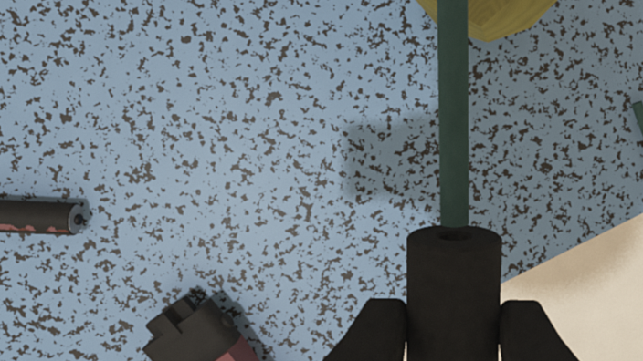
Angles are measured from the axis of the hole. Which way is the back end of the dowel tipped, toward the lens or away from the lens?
Toward the lens
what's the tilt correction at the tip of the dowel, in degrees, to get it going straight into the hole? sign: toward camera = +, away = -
+2°
